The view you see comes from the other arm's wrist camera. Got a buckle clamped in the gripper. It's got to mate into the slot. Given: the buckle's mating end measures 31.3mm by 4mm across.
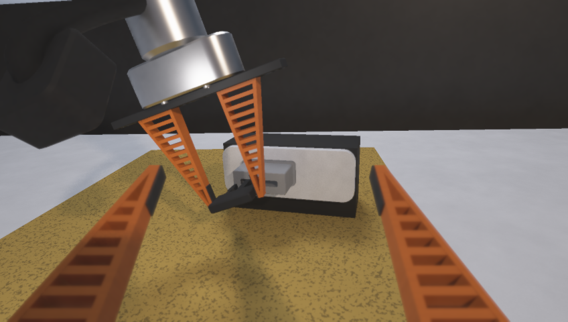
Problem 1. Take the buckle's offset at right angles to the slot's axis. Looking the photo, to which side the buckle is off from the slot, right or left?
Left
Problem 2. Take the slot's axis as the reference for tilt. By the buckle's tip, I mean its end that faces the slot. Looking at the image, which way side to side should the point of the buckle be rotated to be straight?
Right
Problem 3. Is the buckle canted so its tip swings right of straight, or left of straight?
Left
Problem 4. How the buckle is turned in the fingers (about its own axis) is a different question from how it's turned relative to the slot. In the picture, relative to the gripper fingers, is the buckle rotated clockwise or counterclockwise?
It's rotated counterclockwise.
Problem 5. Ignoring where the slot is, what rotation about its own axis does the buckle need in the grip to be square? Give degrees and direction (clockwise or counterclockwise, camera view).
3° clockwise
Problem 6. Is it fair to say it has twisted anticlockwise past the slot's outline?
Yes
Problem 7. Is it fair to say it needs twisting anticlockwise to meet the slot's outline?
No
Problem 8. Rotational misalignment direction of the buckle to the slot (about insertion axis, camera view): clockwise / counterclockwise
counterclockwise
